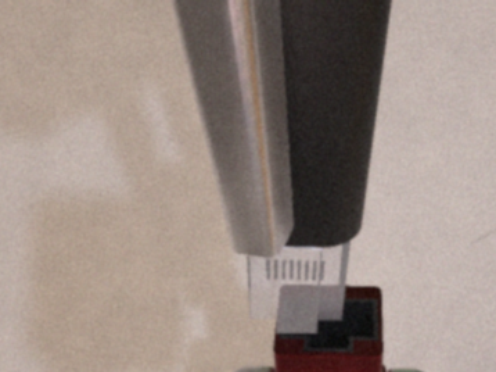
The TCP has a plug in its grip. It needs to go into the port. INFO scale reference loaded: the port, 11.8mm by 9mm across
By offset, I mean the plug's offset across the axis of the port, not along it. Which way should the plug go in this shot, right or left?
It should go right.

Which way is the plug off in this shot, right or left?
It's off to the left.

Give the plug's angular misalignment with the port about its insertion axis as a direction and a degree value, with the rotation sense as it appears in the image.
anticlockwise 4 deg

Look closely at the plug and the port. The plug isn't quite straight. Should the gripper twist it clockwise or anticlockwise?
clockwise

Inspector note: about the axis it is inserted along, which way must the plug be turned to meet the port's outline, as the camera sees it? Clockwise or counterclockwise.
clockwise

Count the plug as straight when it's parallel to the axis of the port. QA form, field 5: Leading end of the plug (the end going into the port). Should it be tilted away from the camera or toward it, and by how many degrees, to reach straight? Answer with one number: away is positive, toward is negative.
-7°

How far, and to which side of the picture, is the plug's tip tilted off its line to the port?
4° to the left
